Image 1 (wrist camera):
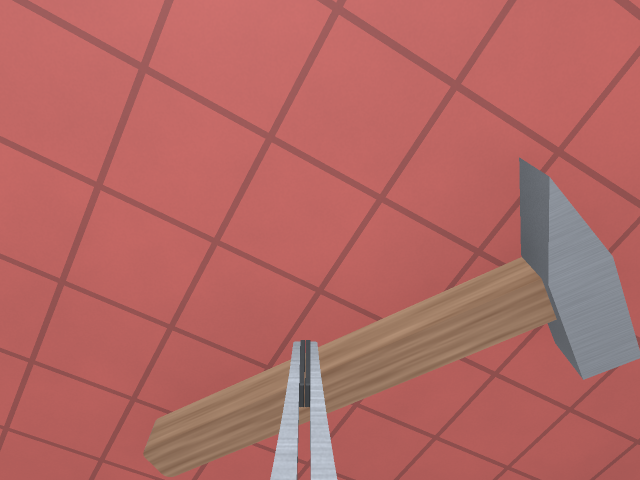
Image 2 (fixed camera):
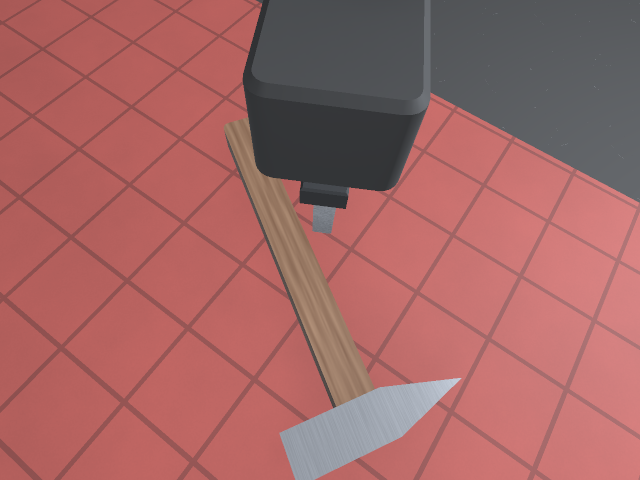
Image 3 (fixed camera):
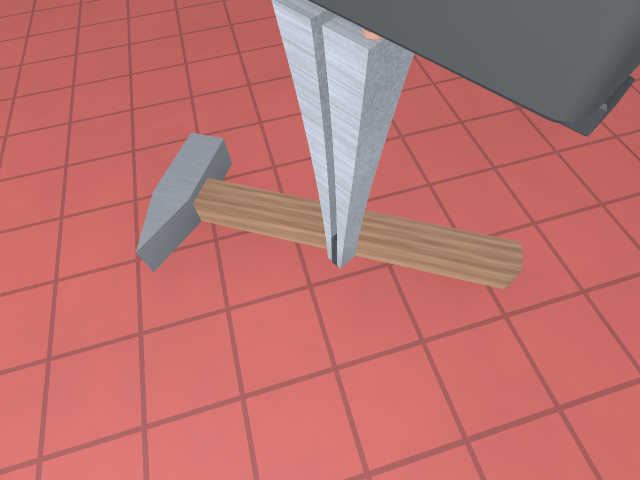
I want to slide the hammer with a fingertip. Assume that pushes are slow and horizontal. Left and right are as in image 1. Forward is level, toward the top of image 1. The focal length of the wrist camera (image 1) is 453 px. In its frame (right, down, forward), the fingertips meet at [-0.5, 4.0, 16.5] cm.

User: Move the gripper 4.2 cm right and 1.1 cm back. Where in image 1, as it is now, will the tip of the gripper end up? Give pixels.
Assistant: [417, 372]

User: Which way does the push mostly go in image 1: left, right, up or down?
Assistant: right

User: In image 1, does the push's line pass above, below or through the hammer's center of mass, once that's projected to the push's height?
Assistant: Below it

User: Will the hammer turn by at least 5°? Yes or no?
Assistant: Yes
